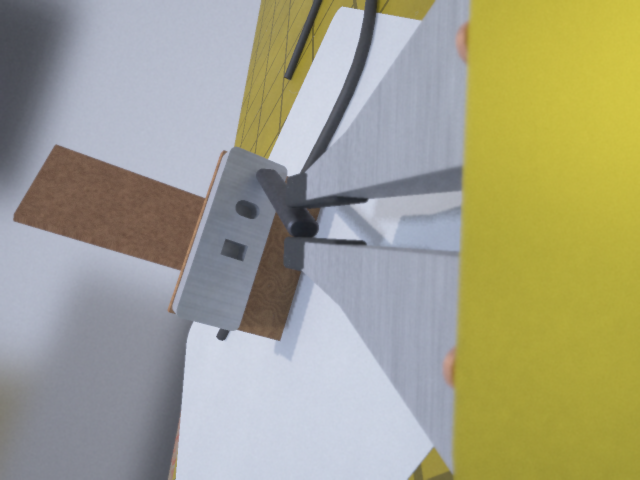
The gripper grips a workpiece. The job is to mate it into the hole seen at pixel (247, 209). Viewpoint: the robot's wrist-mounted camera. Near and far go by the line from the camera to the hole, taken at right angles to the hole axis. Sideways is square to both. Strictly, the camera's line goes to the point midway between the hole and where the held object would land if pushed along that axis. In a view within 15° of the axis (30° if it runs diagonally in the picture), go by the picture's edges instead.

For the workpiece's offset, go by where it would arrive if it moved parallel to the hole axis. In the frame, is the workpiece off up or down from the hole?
up
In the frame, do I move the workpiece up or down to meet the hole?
down
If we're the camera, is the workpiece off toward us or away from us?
away from us
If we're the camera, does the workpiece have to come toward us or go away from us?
toward us
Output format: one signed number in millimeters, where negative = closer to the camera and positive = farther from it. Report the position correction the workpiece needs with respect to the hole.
-12.6
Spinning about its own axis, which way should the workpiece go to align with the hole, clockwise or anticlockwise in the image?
It should go clockwise.
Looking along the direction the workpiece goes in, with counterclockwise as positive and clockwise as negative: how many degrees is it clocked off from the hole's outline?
17°
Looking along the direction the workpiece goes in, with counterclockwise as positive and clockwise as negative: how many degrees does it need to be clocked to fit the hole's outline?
-17°
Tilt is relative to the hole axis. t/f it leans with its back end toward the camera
true
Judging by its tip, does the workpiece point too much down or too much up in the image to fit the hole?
up
